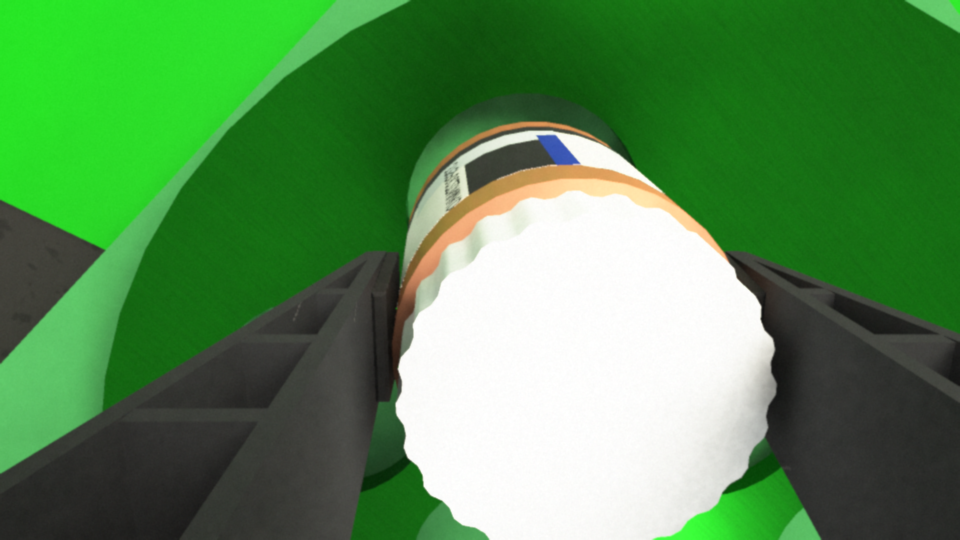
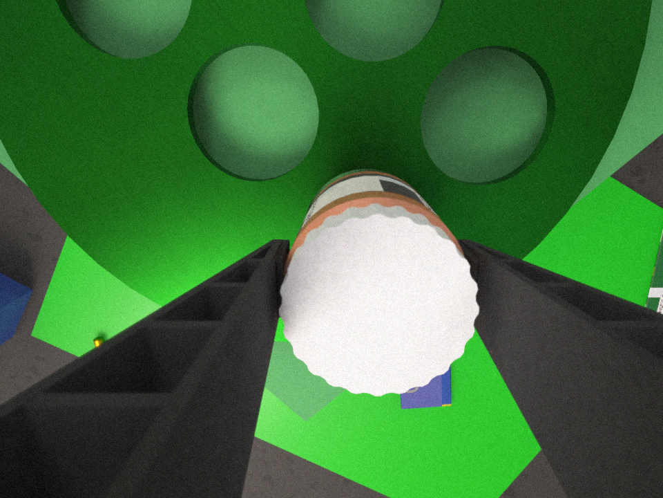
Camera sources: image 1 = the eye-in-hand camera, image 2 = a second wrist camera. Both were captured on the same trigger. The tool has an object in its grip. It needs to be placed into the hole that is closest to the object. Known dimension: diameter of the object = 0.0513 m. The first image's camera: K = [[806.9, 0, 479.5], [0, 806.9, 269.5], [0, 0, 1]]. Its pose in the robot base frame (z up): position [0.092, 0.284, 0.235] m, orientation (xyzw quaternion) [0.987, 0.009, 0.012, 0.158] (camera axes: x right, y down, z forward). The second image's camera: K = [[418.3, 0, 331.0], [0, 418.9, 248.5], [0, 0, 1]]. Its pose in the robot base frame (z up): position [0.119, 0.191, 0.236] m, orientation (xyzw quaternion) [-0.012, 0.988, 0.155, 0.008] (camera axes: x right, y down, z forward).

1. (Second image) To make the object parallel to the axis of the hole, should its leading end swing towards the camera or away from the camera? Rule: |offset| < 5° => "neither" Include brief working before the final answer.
If it were straight, the object would be seen about 16° from end-on
It's seen about 16° from end-on
Its tail end leans 16 - 16 = 0°
So: neither
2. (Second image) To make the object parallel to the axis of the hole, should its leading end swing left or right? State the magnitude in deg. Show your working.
Leading end at (367, 234)
50 mm back along its center line: (373, 280)
If it were straight, that would be at (378, 281)
The difference has a component of 4.3 px left
At about 3.46 px/mm, that's 4.3 / 3.46 = 1.2 mm
Its tail end leans asin(1.2 / 50) = 1° that way, so its leading end points right
So: left, 1°
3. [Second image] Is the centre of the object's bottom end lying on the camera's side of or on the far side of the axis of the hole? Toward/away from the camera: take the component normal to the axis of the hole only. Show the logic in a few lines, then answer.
The second image: leading end at (367, 234), hole at (365, 230)
The first image: leading end at (529, 243), hole at (524, 213)
Let g be the gap along the axis, d the offset away from the second image's camera, and s the offset to the right in the second image
s ≈ 0.5 mm
In the second image it looks 1.9 mm out along the axis: 0.27 g + 0.96 d - 0.01 s = 1.9
In the first image it looks 6.2 mm out along the axis: 0.26 g - 0.96 d - 0.06 s = 6.2
Solving: g = 15.3 mm, d = -2.3 mm
So: camera's side
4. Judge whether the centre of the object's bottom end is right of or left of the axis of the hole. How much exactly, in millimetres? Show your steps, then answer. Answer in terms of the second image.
Leading end at (367, 234), hole at (365, 230)
Gap along the axis ≈ 15.5 mm
Pushed straight in, it lands at (365, 224)
Its miss has a component of 1.2 px right
Scale that way ≈ 2.28 px/mm
Offset = 1.2 / 2.28 = 0.5 mm
So: right, 0.5 mm
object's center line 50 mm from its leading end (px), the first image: (564, 337)
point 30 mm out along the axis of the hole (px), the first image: (536, 252)
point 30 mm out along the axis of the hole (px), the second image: (369, 251)
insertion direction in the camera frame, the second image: [0.02, -0.31, 0.95]
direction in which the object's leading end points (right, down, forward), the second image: [0.05, -0.30, 0.95]
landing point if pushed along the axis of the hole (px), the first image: (524, 224)
